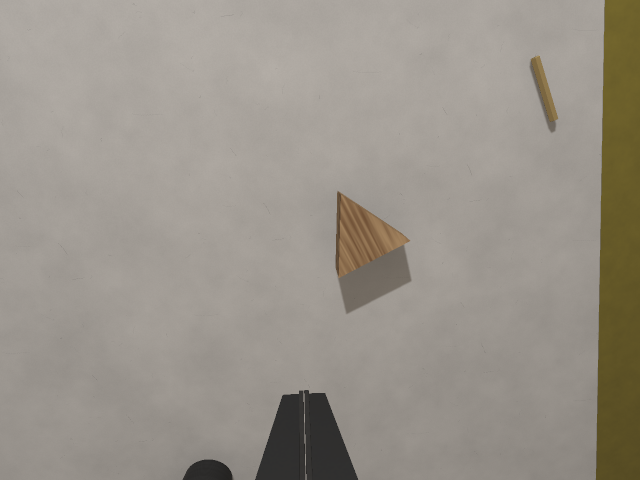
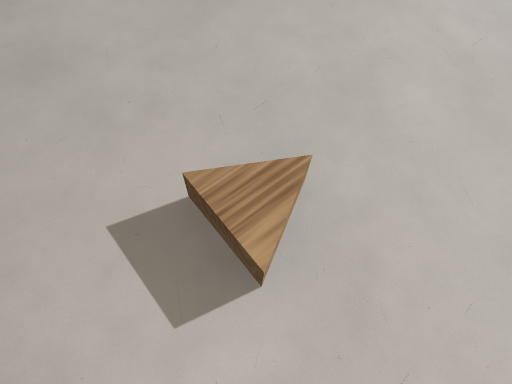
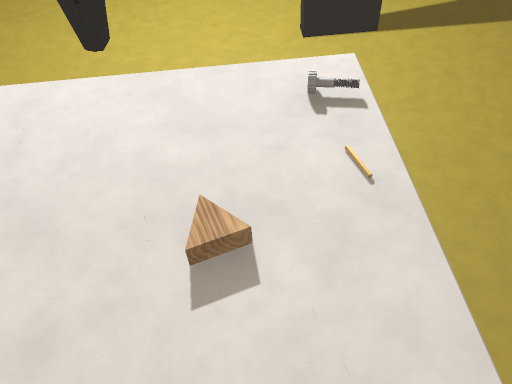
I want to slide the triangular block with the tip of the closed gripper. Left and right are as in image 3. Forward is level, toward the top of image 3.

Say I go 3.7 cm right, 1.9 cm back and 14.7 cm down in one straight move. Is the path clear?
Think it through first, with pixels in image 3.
Path of the gripper's tip: (98, 46) to (193, 217)
Height above the table: 20.2 cm to 5.5 cm
Nothing is in the way.
Answer: Yes
